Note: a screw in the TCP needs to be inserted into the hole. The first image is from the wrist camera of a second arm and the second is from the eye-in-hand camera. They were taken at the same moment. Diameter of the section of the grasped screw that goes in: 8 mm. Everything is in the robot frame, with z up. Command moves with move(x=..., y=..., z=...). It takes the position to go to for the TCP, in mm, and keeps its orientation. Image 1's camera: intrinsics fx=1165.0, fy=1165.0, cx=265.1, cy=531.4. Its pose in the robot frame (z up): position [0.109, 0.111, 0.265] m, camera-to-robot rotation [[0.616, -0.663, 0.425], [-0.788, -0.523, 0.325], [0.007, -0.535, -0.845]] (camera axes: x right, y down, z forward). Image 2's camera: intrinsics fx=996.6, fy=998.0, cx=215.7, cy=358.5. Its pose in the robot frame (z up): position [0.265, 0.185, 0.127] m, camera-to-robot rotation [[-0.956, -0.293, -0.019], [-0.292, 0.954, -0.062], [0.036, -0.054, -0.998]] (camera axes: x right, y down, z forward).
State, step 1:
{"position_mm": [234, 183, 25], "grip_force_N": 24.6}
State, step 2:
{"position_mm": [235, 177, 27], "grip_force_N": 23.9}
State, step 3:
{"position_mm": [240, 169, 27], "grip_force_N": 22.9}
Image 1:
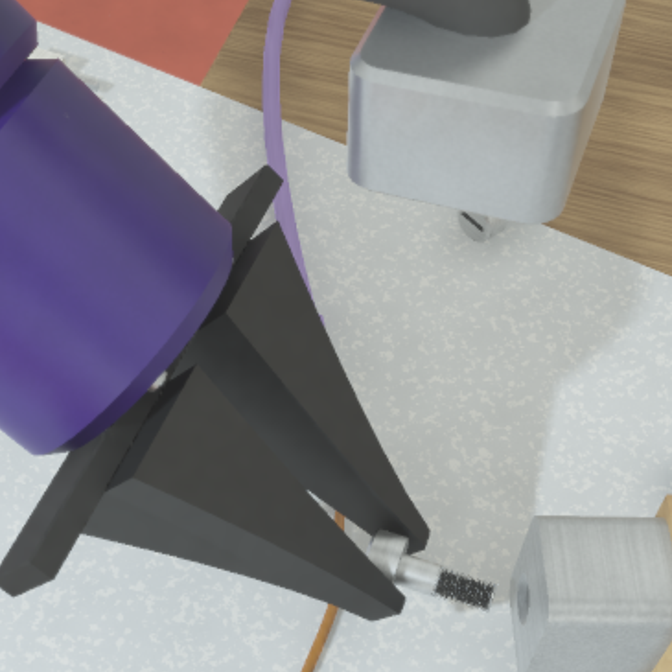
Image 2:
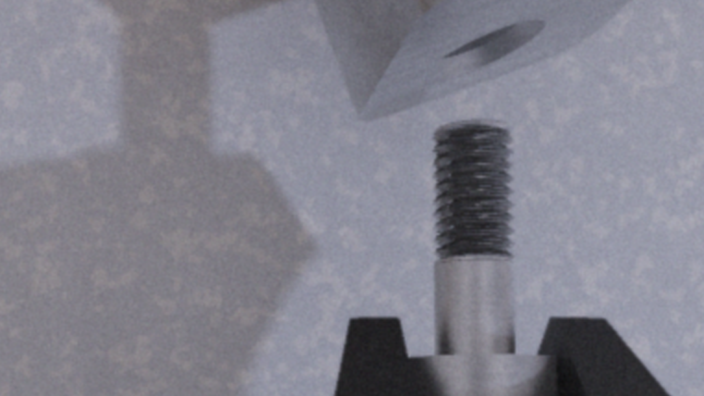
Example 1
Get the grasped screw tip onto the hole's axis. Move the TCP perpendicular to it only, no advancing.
move(x=238, y=168, z=31)

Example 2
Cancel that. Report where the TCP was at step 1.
[234, 183, 25]

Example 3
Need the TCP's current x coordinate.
240
